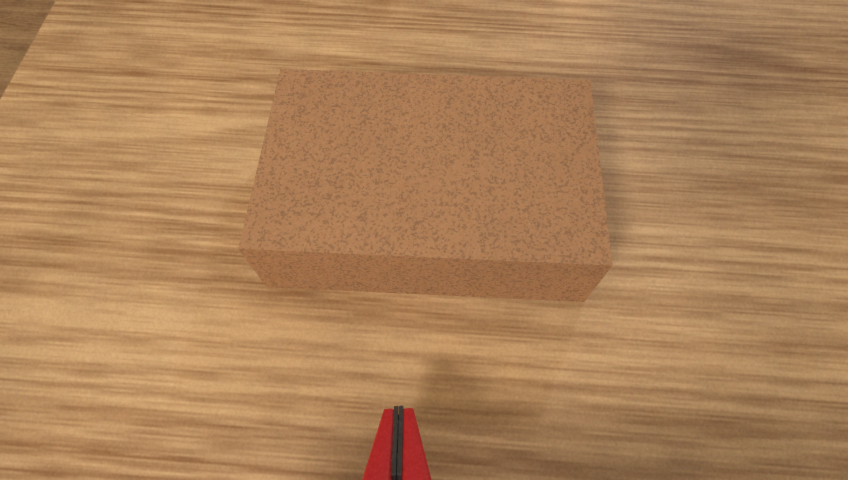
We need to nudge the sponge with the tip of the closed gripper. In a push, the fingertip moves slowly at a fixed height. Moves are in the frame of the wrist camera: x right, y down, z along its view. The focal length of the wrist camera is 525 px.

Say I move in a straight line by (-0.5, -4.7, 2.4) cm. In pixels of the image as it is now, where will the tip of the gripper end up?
(387, 231)

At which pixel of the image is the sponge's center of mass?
(429, 183)

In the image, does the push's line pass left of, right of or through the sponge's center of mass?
Left of it

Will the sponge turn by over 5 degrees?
Yes.
